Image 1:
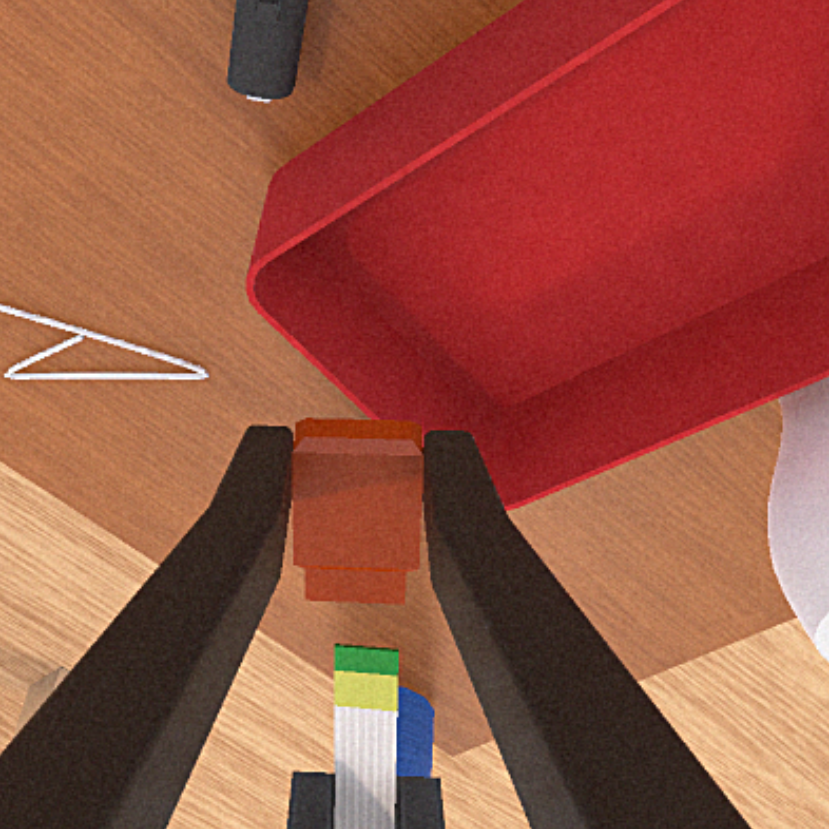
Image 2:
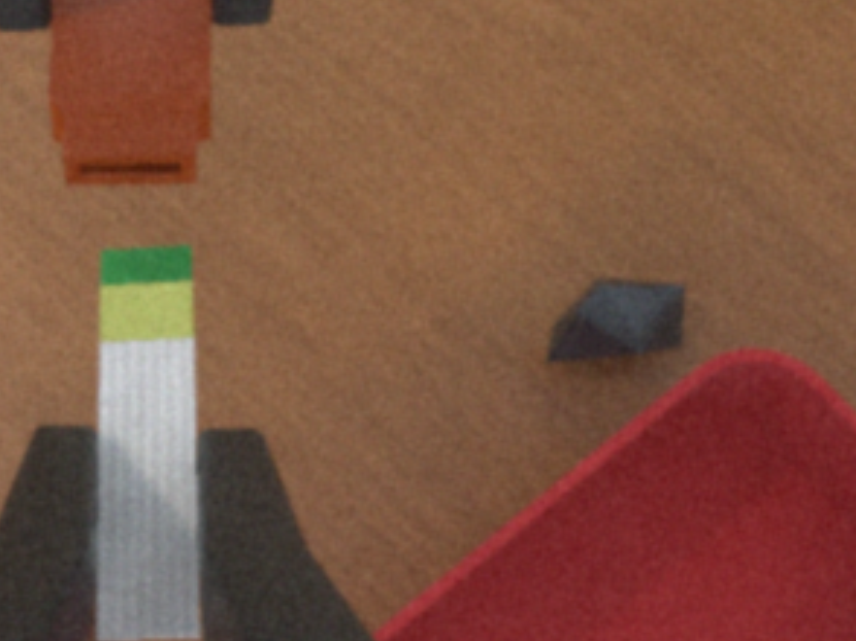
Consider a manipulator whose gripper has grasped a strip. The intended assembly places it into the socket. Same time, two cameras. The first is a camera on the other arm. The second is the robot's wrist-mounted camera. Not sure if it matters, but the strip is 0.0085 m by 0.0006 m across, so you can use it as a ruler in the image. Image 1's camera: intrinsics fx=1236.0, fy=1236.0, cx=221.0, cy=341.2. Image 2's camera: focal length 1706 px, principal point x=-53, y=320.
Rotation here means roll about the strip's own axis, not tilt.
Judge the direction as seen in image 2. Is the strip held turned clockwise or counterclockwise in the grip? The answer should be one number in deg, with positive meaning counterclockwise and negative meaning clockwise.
6
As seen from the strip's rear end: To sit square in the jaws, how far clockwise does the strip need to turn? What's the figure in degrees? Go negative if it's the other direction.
6
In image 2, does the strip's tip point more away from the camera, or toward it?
away
